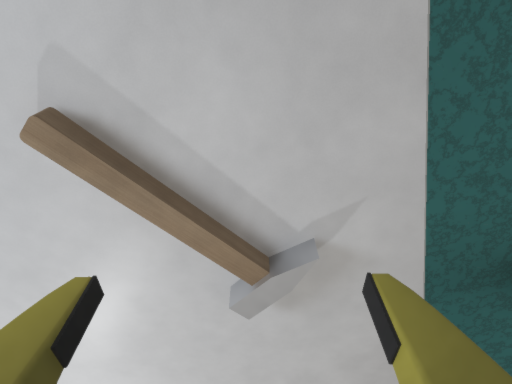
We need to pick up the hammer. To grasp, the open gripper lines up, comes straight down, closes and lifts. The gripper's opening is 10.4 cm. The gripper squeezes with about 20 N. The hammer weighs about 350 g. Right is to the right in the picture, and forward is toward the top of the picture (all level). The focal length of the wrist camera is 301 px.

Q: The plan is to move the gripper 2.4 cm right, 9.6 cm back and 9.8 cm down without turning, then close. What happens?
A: It's held firmly, and lifts cleanly.
